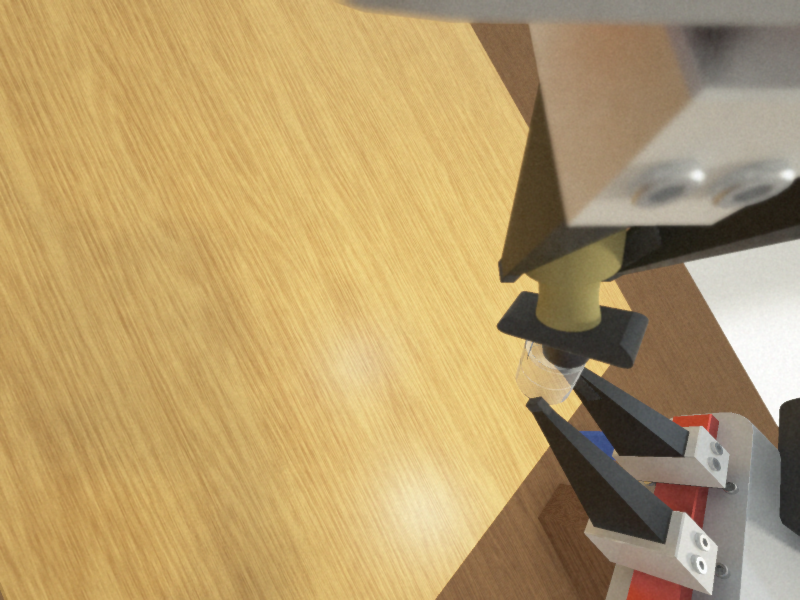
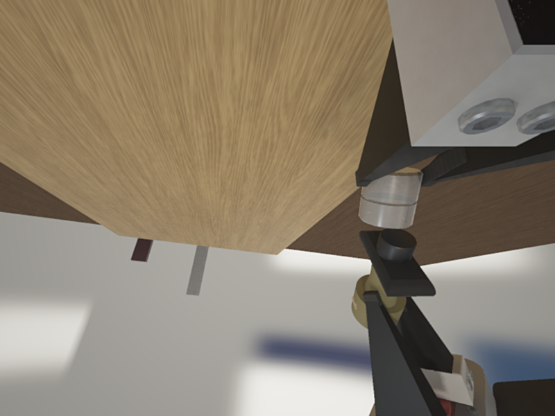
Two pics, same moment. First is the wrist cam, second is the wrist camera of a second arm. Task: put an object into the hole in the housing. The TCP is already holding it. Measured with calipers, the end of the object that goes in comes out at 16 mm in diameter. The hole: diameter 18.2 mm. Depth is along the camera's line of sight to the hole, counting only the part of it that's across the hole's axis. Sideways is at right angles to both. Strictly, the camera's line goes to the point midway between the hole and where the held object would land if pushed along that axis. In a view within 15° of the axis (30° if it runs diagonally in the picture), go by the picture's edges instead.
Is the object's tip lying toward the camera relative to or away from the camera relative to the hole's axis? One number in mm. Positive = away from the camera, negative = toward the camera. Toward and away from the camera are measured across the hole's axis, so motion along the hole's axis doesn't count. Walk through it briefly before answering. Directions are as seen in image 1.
Image 1: leading end at (565, 352), hole at (555, 349)
Image 2: leading end at (398, 237), hole at (384, 219)
Let g be the gap along the axis, d the offset away from image 1's camera, and s the offset to the right in image 1
s ≈ 3.7 mm
In image 1 it looks 0.5 mm out along the axis: 0.67 g + 0.74 d - 0.01 s = 0.5
In image 2 it looks 7.1 mm across the axis (right is positive): -0.93 d + 0.38 s = 7.1
Solving: g = 7.6 mm, d = -6.1 mm
So: -6.1
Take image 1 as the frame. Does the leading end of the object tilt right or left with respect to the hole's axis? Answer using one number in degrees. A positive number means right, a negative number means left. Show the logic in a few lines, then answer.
Leading end at (565, 352)
30 mm back along its center line: (567, 287)
If it were straight, that would be at (592, 291)
The difference has a component of 25.1 px left
At about 3.62 px/mm, that's 25.1 / 3.62 = 6.9 mm
Its tail end leans asin(6.9 / 30) = 13° that way, so its leading end points right
So: +13
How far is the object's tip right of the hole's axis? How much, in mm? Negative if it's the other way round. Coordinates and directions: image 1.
+3.7
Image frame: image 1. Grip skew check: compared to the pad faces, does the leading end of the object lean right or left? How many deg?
16 degrees right
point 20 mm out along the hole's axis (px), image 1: (569, 315)
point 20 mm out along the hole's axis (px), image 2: (378, 255)
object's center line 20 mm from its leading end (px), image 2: (388, 267)
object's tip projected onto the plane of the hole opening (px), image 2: (401, 222)
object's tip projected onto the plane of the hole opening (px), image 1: (560, 364)
